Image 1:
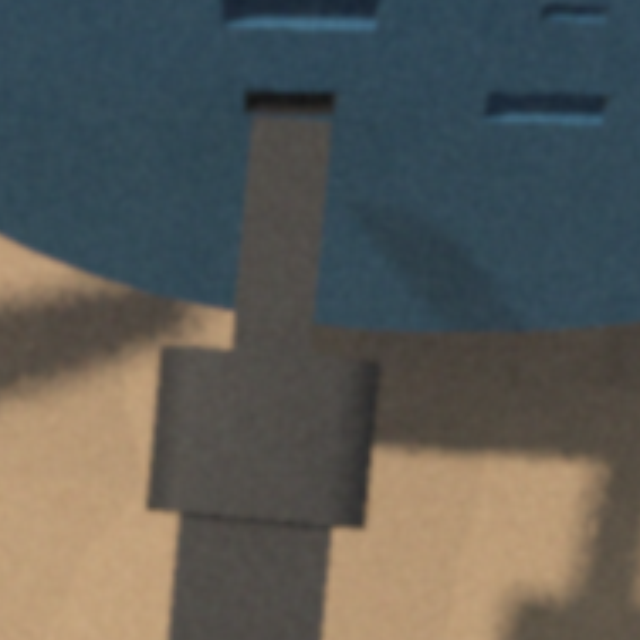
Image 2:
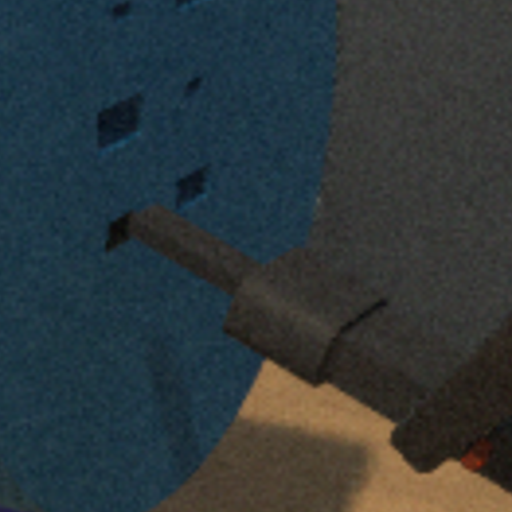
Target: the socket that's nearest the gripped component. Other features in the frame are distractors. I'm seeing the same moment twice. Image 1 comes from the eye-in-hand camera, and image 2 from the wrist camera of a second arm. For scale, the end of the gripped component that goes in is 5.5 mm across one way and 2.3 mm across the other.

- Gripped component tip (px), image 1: (291, 121)
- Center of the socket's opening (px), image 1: (289, 102)
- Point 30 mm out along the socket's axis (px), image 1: (283, 496)
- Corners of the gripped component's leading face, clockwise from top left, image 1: (252, 115), (331, 122), (330, 127), (252, 121)
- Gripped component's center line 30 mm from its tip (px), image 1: (252, 546)
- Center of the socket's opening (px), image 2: (120, 230)
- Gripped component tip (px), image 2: (141, 217)
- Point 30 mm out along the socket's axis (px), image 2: (367, 275)
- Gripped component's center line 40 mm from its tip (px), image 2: (447, 398)
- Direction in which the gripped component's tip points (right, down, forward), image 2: [-0.81, -0.46, 0.37]
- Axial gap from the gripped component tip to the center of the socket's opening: 3 mm
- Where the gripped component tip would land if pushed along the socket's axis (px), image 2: (121, 214)
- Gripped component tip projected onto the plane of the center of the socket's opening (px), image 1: (292, 89)
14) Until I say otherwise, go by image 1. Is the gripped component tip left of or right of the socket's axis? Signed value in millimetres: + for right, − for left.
0
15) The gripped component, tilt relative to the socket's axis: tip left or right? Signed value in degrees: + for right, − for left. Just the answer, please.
4
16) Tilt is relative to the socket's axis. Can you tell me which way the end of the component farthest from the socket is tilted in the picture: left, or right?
Left
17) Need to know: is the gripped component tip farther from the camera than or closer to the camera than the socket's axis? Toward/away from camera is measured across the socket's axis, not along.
Closer
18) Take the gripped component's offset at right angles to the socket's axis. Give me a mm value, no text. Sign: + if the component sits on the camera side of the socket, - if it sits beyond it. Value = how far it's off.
2
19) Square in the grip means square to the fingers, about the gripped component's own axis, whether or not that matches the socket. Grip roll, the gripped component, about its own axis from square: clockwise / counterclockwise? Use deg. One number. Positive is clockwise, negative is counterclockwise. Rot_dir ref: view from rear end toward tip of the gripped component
-1
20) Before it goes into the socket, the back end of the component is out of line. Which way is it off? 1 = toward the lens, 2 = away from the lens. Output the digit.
2
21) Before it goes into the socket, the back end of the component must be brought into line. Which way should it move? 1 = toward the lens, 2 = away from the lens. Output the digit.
1
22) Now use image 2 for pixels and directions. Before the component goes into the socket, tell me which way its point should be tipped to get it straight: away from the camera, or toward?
Away
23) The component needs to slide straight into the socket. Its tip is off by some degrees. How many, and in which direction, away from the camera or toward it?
4 degrees, toward the camera.
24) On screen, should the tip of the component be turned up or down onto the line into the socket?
down
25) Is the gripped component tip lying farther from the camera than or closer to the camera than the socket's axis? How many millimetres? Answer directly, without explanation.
Closer, 1 mm
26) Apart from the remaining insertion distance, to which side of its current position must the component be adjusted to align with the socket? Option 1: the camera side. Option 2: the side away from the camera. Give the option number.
2
